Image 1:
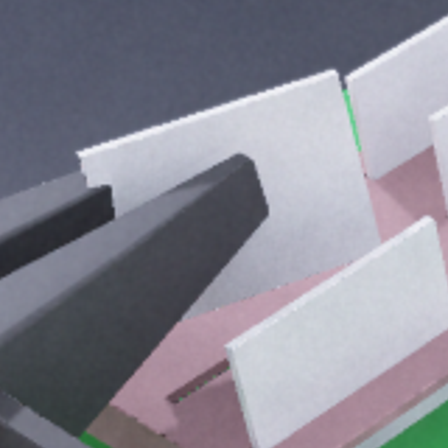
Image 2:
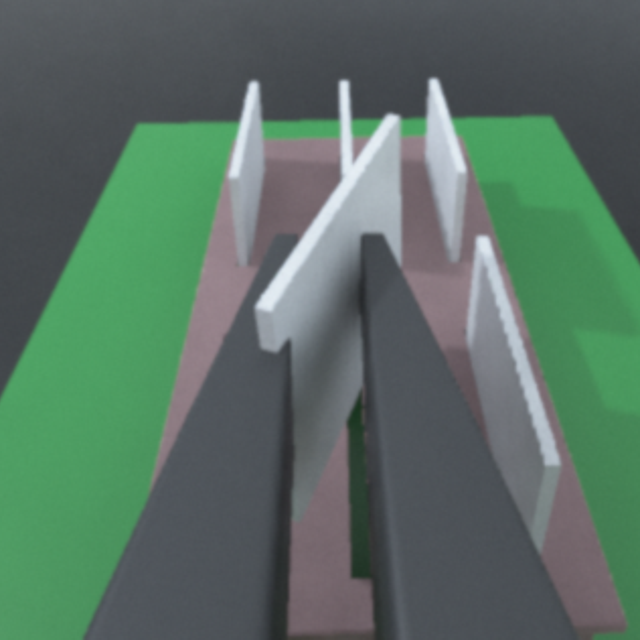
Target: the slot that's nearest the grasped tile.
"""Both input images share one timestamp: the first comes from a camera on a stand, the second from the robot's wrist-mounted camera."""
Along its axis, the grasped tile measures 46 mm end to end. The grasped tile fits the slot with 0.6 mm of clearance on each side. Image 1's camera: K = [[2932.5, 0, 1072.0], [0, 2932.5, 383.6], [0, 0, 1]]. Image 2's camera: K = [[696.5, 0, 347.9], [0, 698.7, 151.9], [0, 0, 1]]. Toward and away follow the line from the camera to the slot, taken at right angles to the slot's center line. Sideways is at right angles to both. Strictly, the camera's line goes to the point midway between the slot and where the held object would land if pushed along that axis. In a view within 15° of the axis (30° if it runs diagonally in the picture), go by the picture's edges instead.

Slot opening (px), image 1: (271, 335)
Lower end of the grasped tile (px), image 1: (261, 290)
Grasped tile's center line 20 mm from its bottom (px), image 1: (239, 215)
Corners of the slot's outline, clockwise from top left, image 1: (163, 398), (363, 269), (374, 275), (174, 404)
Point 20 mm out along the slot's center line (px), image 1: (252, 262)
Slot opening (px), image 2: (356, 433)
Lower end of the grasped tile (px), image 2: (353, 391)
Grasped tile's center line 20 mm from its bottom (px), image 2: (348, 314)
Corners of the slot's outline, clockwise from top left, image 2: (344, 331), (359, 331), (372, 578), (350, 579)
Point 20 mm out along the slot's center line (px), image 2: (355, 362)
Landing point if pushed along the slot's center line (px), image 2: (353, 431)
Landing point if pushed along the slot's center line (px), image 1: (272, 333)

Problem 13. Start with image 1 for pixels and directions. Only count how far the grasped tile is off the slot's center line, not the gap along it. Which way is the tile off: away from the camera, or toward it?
away

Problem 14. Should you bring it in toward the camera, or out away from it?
In toward the camera

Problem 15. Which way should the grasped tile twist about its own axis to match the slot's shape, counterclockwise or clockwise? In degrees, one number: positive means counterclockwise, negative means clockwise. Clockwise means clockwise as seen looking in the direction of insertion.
22

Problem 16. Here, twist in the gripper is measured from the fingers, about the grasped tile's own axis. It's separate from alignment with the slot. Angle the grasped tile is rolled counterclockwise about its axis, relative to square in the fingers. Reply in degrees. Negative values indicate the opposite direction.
-22

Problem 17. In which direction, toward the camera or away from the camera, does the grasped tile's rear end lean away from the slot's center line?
Away

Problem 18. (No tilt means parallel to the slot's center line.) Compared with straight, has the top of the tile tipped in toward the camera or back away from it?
It has tipped 2 degrees back away from the camera.

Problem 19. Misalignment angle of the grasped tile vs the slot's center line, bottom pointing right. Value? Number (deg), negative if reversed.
1

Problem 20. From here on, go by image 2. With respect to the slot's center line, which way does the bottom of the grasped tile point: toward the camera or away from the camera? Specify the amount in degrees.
0°
